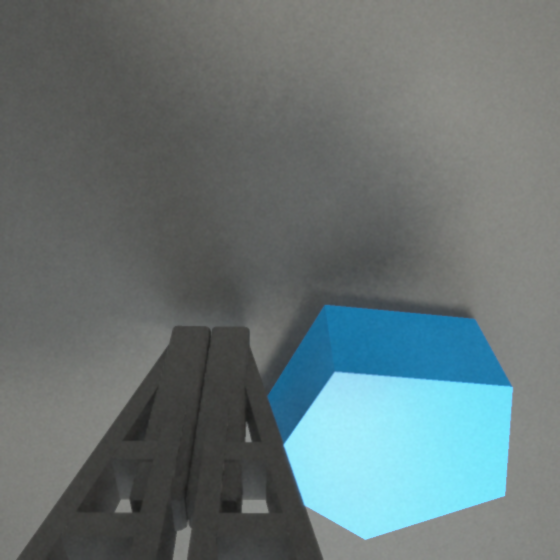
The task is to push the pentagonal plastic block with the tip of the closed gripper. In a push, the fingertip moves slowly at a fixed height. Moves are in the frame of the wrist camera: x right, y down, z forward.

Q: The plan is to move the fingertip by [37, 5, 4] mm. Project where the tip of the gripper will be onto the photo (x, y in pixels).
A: [400, 364]

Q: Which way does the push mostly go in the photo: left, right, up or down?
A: right

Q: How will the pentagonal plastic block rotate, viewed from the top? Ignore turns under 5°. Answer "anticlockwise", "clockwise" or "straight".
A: clockwise
